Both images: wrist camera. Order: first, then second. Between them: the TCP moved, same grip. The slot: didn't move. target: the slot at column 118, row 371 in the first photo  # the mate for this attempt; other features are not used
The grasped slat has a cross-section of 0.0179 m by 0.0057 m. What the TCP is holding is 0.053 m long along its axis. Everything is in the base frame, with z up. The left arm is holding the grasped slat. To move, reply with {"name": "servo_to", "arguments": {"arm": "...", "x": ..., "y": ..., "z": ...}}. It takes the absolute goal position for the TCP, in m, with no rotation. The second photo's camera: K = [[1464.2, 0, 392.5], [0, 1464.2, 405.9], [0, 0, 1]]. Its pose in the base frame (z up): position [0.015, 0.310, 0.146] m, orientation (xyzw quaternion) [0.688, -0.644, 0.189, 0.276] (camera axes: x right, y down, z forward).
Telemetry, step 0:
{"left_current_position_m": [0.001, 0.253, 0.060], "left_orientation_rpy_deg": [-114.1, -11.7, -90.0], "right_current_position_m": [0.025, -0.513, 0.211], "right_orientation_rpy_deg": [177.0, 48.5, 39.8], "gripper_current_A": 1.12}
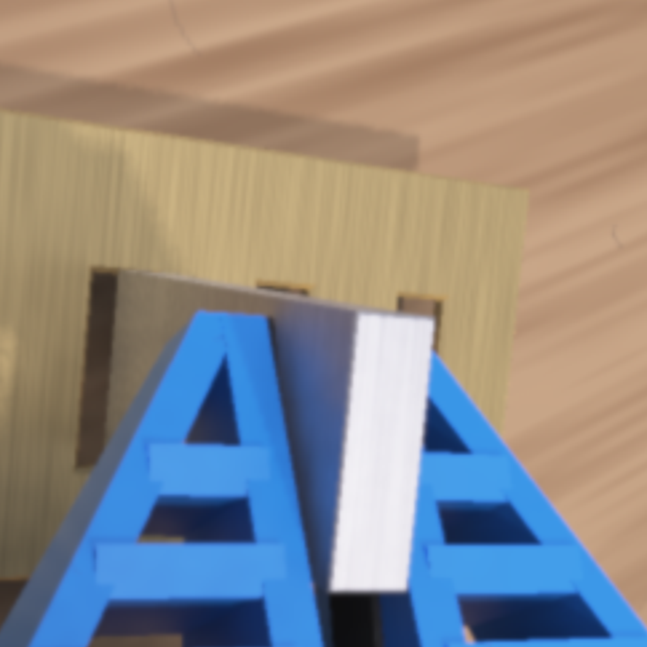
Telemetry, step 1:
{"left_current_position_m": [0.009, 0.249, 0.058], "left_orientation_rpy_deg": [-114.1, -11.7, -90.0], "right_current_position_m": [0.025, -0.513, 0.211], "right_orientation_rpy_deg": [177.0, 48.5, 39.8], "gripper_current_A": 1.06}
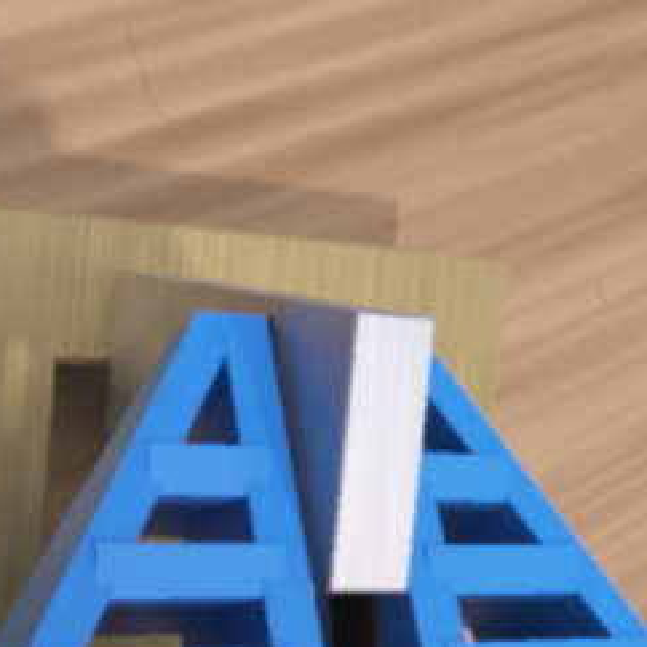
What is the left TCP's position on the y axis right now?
0.249

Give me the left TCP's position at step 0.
[0.001, 0.253, 0.060]

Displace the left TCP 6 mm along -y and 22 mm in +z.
{"name": "servo_to", "arguments": {"arm": "left", "x": 0.009, "y": 0.243, "z": 0.080}}
